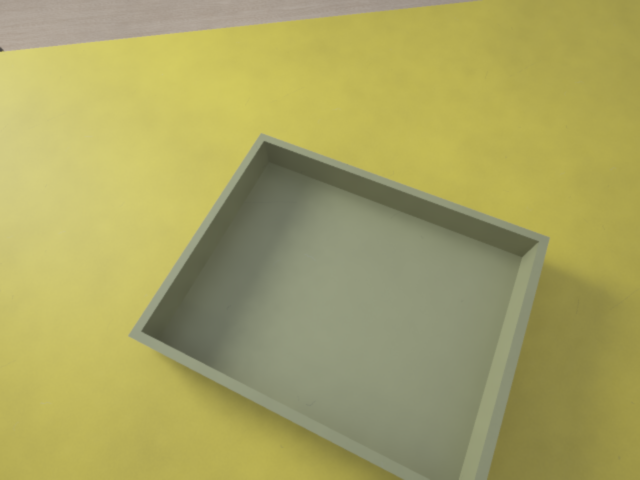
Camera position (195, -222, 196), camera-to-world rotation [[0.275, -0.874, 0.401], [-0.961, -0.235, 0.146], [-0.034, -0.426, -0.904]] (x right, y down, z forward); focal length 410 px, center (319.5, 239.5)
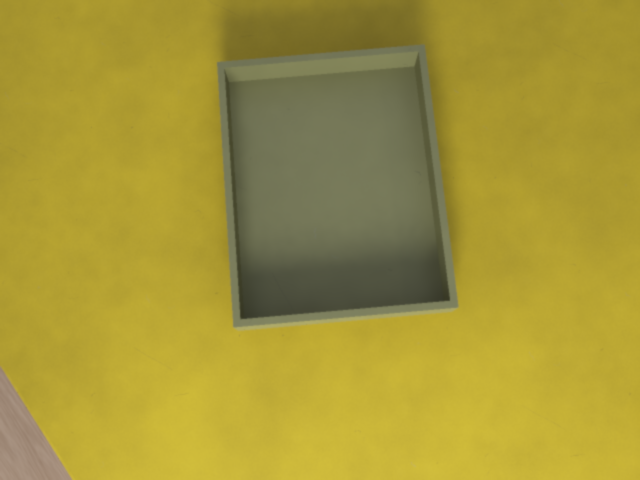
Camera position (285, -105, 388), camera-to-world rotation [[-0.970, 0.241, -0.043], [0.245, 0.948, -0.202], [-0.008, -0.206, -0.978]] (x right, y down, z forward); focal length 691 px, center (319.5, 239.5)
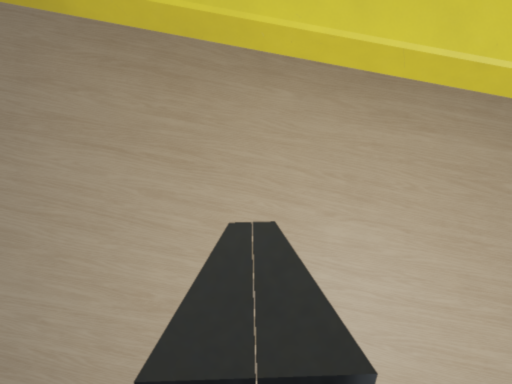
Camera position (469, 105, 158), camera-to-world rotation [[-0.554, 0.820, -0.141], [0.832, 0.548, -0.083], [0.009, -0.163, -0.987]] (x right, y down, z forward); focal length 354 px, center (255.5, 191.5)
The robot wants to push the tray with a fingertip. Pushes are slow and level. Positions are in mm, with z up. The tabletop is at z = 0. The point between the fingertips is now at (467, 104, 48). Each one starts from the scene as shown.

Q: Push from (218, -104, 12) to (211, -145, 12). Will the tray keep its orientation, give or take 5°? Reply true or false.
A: false

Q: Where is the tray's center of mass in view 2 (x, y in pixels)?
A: (332, 187)

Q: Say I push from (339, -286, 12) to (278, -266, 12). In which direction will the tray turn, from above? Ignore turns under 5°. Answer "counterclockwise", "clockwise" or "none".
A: clockwise

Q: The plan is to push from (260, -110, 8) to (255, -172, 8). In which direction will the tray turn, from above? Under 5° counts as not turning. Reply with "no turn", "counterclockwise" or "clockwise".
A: no turn

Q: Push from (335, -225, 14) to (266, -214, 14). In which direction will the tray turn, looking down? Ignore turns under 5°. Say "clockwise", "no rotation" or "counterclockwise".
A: no rotation

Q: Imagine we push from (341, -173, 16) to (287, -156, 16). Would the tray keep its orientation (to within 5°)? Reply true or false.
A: false

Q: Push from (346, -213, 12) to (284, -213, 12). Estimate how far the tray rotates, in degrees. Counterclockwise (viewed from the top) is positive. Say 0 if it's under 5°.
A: 0

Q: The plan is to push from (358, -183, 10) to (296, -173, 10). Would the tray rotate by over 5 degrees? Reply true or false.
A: true

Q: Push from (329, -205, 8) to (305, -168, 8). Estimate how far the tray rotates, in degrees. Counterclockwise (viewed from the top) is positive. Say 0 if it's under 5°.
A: 16
